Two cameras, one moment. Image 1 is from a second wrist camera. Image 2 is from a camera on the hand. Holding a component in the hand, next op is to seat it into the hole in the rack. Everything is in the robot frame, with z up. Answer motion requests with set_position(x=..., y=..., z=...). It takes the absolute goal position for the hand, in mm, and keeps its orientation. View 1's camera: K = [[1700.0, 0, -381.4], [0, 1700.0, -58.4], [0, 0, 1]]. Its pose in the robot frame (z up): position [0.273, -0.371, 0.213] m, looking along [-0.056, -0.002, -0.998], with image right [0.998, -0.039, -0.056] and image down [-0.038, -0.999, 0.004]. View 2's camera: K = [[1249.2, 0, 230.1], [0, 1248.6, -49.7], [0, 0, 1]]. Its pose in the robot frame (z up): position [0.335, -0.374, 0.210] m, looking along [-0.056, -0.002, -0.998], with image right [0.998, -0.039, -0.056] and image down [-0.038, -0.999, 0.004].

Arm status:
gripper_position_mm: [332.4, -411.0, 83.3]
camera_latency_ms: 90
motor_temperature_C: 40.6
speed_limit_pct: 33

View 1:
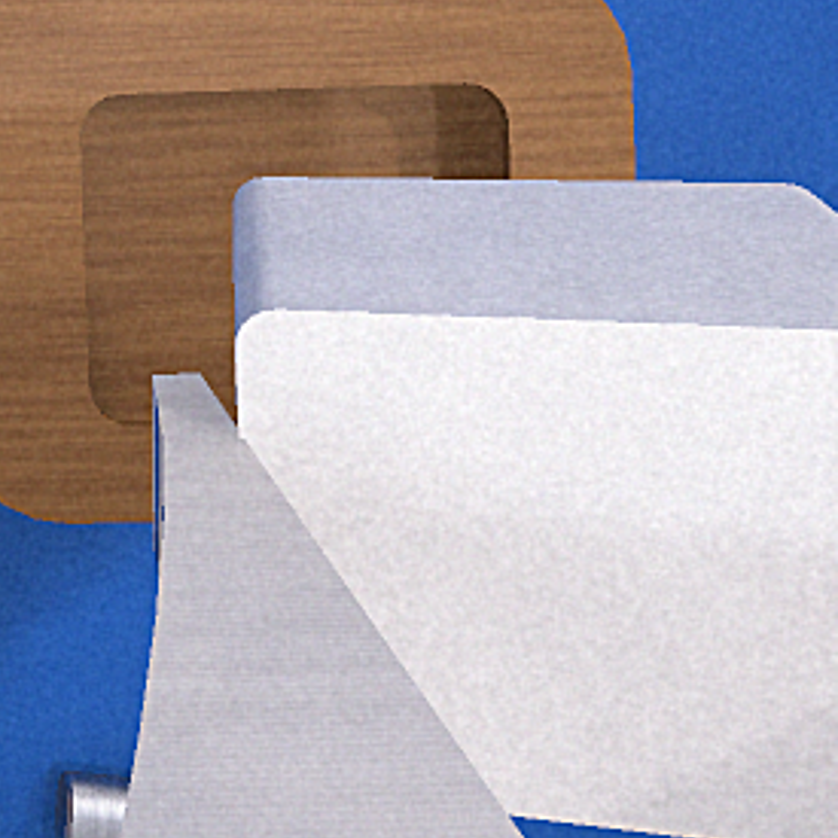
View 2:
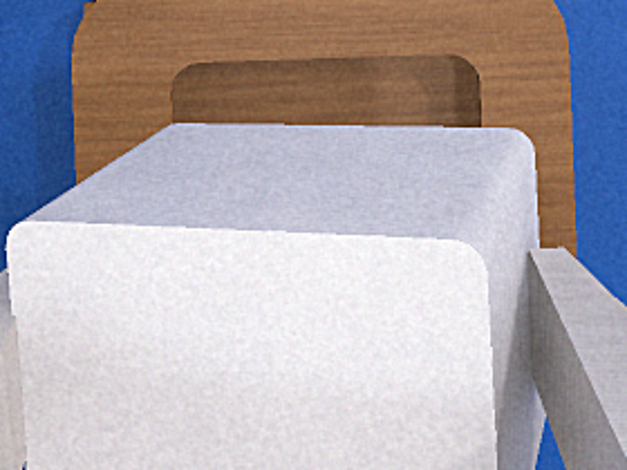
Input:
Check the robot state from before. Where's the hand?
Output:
[332.4, -411.0, 83.3]

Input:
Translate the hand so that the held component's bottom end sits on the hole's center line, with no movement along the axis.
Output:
set_position(x=331.6, y=-410.4, z=83.3)
